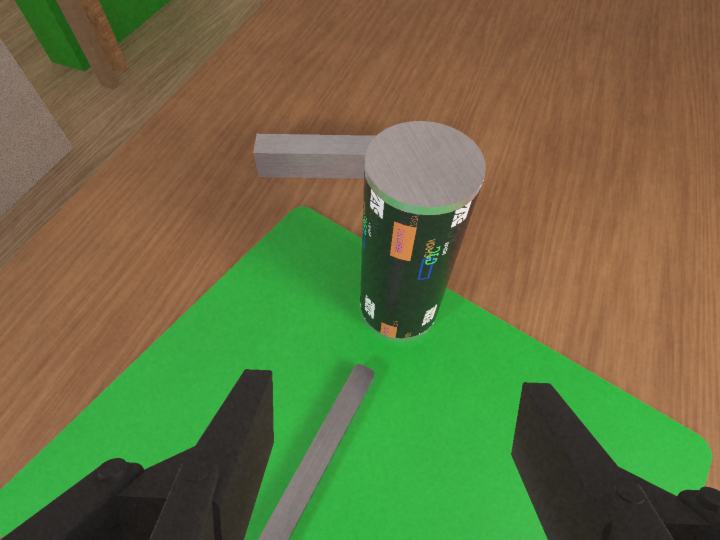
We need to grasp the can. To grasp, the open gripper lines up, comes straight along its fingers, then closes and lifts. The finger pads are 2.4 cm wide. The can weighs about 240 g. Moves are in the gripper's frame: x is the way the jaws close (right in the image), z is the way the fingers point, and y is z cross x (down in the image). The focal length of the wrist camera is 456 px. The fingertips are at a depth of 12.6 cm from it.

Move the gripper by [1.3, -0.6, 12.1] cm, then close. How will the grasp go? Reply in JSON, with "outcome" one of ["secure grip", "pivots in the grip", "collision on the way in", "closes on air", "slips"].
{"outcome": "secure grip"}
